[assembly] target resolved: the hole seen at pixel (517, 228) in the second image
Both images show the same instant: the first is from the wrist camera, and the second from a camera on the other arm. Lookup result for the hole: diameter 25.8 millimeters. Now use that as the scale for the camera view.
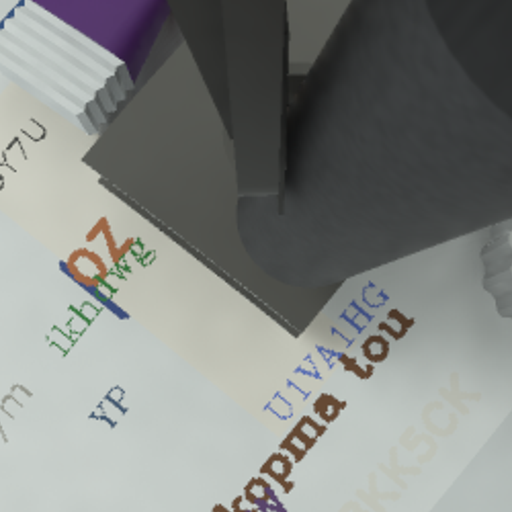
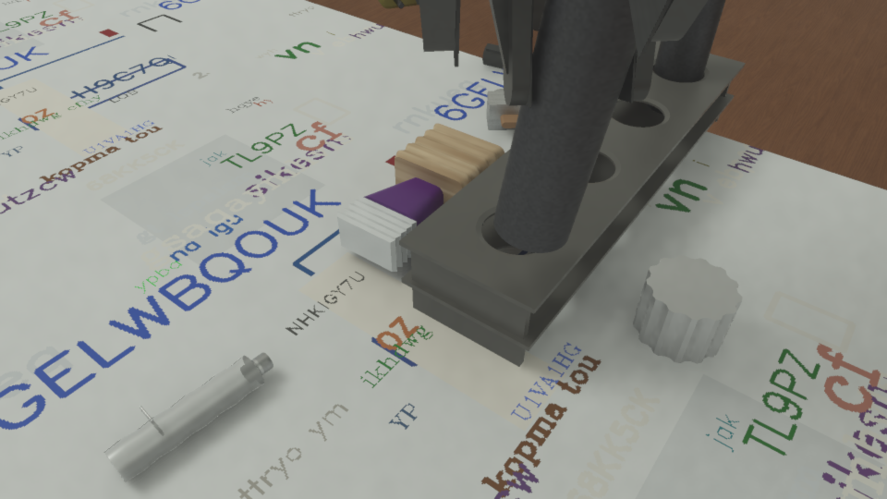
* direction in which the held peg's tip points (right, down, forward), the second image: [-0.12, 0.72, 0.68]
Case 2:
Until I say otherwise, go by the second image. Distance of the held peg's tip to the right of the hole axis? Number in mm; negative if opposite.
4.7
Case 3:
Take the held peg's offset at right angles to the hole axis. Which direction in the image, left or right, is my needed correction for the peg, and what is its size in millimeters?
Left, 4.7 mm
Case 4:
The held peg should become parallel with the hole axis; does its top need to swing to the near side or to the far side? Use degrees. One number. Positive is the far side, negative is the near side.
1
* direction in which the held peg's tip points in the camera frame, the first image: [-0.13, -0.11, 0.98]
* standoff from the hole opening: 18.6 mm
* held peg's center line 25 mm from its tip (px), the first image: (341, 188)
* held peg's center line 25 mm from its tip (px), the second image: (550, 162)
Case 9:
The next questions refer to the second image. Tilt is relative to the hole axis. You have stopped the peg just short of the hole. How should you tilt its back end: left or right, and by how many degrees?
Left, 7°
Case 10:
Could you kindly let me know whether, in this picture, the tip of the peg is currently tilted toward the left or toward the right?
The tip is tilted toward the left.
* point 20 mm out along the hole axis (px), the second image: (522, 183)
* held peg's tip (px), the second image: (531, 226)
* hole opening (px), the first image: (299, 131)
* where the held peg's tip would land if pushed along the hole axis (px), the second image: (525, 268)
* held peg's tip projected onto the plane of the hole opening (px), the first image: (301, 235)
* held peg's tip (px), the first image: (308, 216)
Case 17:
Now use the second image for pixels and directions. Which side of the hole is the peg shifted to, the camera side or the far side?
The camera side, 20.3 mm.
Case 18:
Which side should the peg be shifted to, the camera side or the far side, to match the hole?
The far side, 20.3 mm.
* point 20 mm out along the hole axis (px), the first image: (306, 98)
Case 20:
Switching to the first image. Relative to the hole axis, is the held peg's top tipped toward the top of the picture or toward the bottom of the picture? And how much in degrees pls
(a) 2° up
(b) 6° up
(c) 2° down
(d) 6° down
c
